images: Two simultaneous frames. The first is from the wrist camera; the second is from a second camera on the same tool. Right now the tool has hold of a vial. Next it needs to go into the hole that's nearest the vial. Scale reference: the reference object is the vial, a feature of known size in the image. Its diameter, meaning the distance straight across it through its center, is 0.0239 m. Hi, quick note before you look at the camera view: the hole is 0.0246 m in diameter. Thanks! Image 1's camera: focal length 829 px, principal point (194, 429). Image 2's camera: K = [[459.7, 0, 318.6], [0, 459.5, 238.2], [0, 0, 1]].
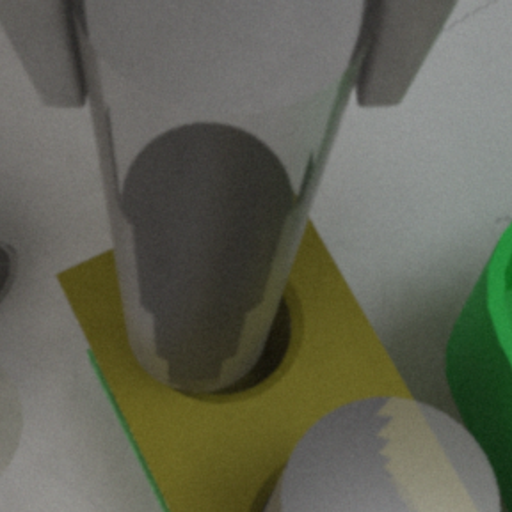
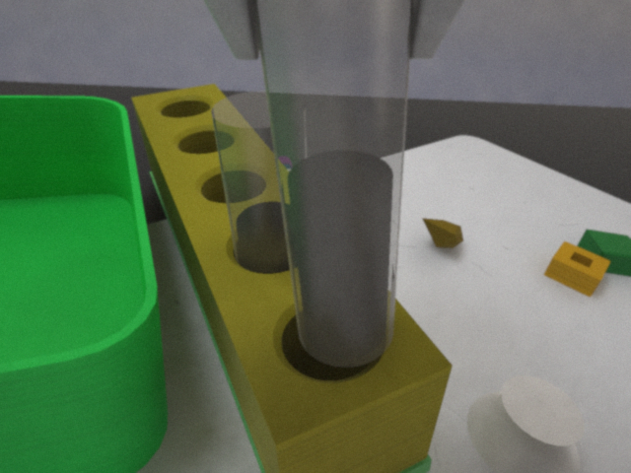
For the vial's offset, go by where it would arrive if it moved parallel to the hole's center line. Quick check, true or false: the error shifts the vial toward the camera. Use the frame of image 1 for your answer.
True

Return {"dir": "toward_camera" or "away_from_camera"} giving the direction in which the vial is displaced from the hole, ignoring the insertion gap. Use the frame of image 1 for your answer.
{"dir": "toward_camera"}

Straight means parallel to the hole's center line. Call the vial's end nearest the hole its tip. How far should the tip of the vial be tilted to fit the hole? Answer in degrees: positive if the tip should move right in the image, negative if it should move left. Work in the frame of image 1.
+3°

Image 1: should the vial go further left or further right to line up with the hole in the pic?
further right
